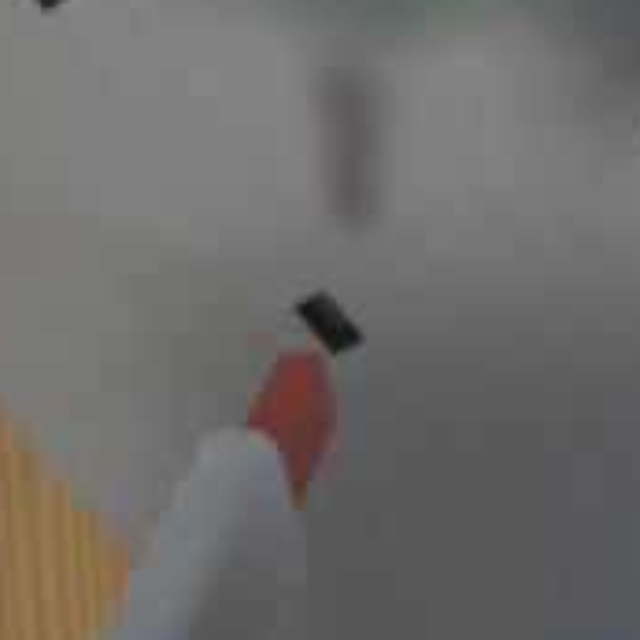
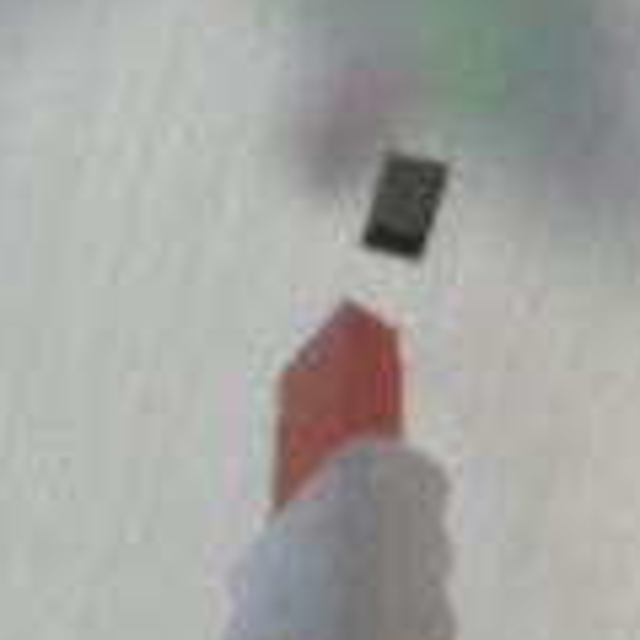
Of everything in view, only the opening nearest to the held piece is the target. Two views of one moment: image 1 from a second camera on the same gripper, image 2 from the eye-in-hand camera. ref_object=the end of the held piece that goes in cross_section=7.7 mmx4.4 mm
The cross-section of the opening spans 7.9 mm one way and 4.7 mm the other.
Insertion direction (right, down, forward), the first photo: [0.15, -0.41, 0.90]
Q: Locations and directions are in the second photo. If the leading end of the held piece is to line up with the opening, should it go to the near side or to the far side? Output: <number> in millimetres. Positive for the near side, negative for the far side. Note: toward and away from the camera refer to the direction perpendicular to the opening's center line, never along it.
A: 3.2
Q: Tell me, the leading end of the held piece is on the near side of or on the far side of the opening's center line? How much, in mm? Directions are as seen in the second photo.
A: 3.2 mm to the far side
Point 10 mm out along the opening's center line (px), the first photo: [315, 382]
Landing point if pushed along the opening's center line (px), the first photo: [332, 285]
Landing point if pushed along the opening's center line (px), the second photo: [343, 246]
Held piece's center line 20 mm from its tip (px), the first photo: [249, 514]
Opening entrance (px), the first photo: [328, 323]
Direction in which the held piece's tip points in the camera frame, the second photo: [-0.01, -0.41, 0.91]
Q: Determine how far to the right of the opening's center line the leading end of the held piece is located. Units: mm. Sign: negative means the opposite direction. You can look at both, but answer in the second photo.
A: -4.5
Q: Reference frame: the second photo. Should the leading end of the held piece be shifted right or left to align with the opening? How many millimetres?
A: 4.5 mm right
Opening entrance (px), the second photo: [404, 207]
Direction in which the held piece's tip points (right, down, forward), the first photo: [0.27, -0.33, 0.91]
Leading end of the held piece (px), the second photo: [339, 349]
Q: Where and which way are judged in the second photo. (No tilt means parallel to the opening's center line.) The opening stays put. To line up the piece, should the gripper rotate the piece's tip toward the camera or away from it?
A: Rotate the tip 8° away from the camera.
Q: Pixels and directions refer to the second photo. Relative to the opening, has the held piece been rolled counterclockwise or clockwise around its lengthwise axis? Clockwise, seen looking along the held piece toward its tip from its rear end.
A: Clockwise
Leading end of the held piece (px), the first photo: [310, 382]
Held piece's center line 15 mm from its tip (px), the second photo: [336, 499]
